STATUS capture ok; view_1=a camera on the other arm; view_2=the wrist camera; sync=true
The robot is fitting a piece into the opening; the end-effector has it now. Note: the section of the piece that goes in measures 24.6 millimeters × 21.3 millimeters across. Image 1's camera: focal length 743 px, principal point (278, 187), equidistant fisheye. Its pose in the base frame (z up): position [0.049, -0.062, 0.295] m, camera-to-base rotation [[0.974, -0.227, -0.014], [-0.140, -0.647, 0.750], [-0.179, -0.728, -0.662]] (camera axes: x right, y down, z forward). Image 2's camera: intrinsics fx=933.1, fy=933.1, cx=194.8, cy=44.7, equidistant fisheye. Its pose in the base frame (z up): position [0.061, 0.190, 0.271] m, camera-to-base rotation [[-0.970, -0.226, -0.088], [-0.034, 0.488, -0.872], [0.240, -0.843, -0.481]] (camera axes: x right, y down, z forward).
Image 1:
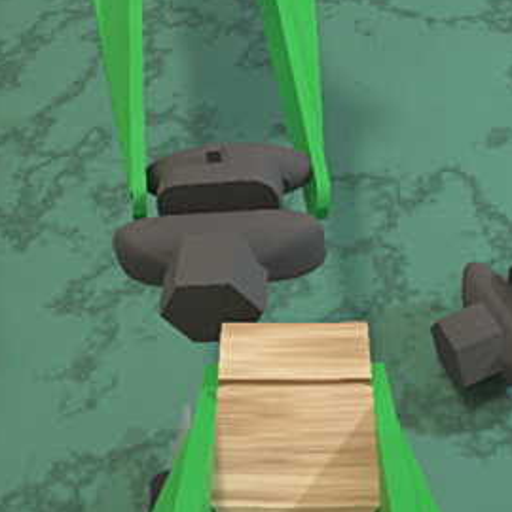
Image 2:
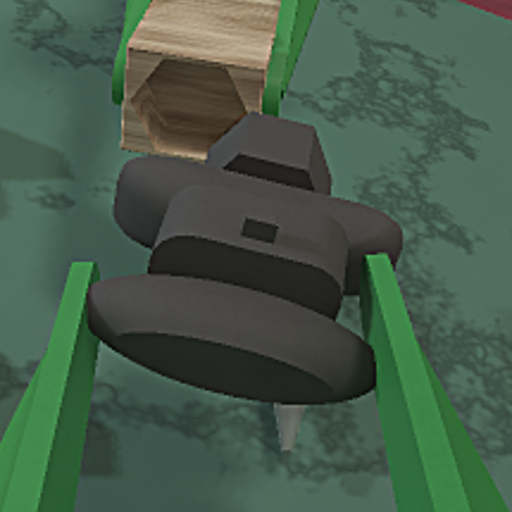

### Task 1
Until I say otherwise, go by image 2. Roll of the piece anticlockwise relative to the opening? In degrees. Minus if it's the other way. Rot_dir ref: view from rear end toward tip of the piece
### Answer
-5
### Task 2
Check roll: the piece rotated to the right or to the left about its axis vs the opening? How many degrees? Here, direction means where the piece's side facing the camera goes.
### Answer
5° right
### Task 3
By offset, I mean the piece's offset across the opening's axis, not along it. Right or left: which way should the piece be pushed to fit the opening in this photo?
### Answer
It should be pushed to the left.
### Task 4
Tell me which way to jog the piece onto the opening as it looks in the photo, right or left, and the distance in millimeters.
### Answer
Left, 18 millimeters
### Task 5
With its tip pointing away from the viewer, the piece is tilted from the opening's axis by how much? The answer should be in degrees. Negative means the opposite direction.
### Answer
-4
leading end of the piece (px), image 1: (211, 314)
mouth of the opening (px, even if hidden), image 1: (294, 356)
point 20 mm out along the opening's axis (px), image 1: (294, 281)
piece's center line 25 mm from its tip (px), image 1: (219, 236)
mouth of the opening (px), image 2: (190, 110)
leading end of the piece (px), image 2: (271, 160)
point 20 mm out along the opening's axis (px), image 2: (170, 161)
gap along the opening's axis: 12 mm
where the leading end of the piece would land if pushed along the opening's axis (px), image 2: (277, 130)
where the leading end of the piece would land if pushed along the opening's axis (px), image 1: (207, 358)
